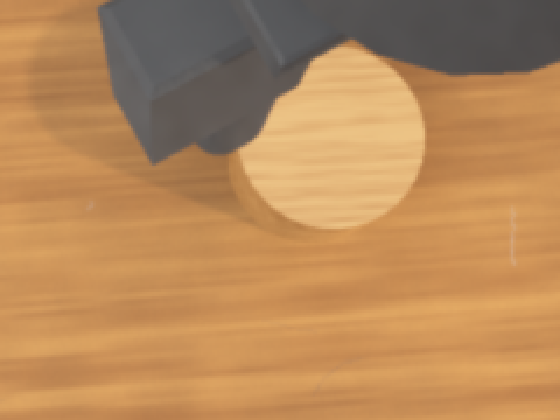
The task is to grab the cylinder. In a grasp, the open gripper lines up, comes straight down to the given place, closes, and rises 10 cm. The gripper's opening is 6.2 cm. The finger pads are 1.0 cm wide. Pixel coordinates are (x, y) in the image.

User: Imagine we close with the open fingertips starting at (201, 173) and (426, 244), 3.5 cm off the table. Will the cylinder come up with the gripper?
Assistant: No
